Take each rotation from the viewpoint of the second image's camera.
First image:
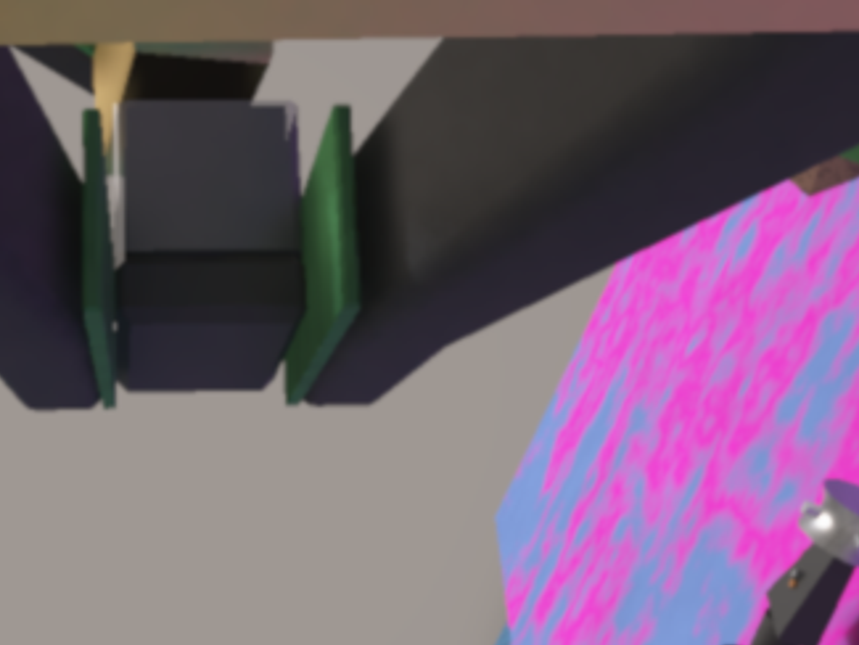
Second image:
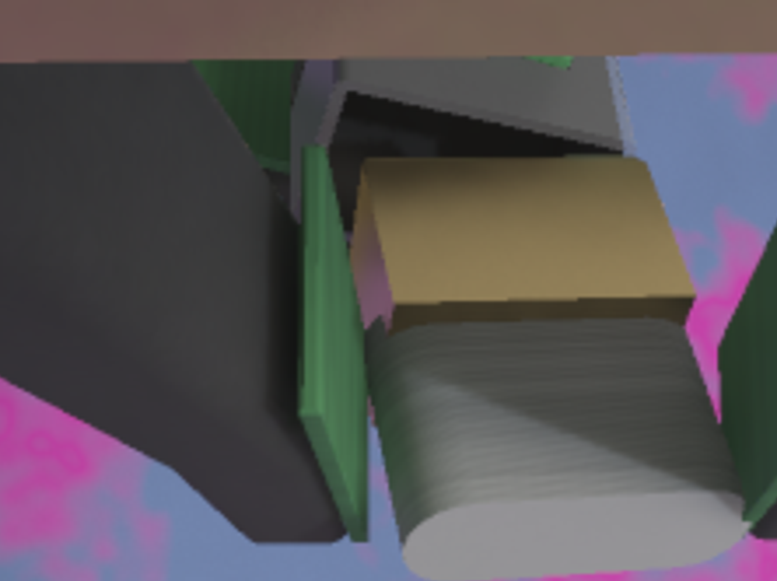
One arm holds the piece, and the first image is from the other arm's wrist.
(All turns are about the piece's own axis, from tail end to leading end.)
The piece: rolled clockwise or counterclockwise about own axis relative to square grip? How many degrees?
Clockwise, 9.8°
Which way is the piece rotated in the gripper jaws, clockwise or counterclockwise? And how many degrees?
Clockwise, 9.8°
